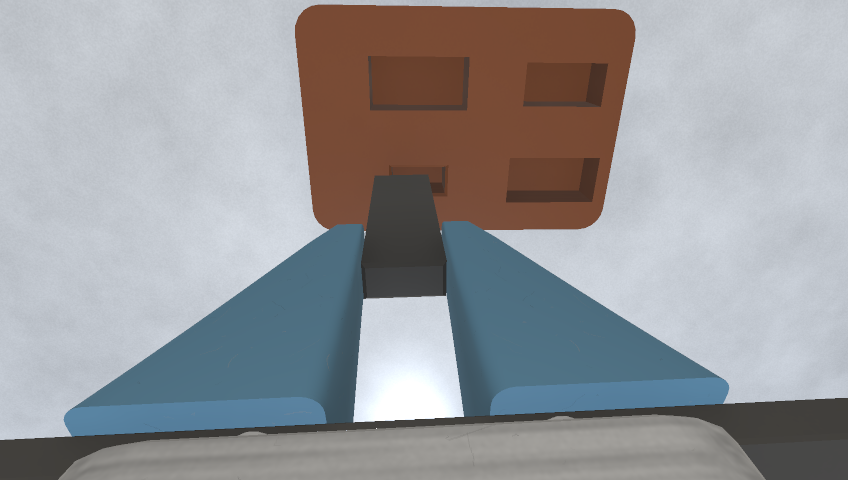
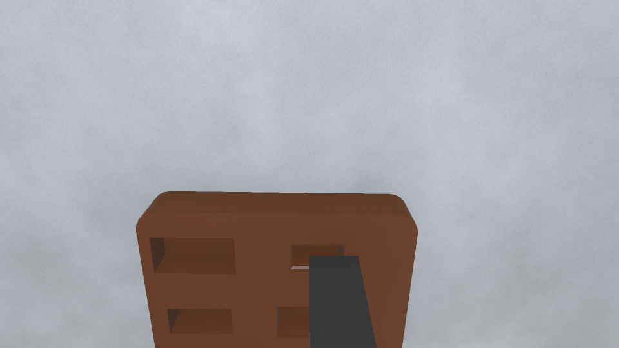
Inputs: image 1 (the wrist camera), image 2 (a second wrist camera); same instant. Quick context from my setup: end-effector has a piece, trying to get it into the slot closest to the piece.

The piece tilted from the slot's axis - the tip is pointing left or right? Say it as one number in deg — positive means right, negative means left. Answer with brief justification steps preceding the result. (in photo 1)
Tip at [401, 186]
50 mm back along its center line: [403, 241]
If it were straight, that would be at [401, 239]
The difference has a component of 2.0 px right
At about 3.52 px/mm, that's 2.0 / 3.52 = 0.6 mm
Its rear end leans asin(0.6 / 50) = 1° that way, so its tip points left
Answer: -1
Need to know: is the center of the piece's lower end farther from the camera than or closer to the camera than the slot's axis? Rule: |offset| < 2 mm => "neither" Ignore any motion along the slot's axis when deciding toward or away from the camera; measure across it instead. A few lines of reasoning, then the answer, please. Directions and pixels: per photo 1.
Photo 1: tip at [401, 186], slot at [418, 180]
Photo 2: tip at [333, 264], slot at [317, 257]
Let g be the gap along the axis, d the offset away from photo 1's camera, and s the offset to the right in photo 1
s ≈ -6.6 mm
In photo 1 it looks 1.5 mm out along the axis: 0.29 g + 0.96 d + 0.06 s = 1.5
In photo 2 it looks 3.4 mm out along the axis: 0.56 g - 0.83 d - 0.02 s = 3.4
Solving: g = 6.1 mm, d = 0.1 mm
Answer: neither
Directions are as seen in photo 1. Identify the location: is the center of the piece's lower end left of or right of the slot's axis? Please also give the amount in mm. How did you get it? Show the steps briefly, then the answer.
Tip at [401, 186], slot at [418, 180]
Gap along the axis ≈ 6.1 mm
Pushed straight in, it lands at [401, 182]
Its miss has a component of 16.7 px left
Scale that way ≈ 2.52 px/mm
Offset = 16.7 / 2.52 = 6.6 mm
Answer: left, 6.6 mm
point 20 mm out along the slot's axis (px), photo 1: [420, 196]
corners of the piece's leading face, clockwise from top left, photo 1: [377, 177], [425, 176], [425, 196], [378, 197]
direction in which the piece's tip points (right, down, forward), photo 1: [-0.06, -0.44, 0.90]
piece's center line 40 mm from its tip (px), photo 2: [340, 333]
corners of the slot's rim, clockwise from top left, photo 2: [293, 246], [342, 246], [340, 267], [292, 267]
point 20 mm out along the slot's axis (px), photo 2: [318, 286]
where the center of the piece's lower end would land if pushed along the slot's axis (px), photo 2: [332, 256]
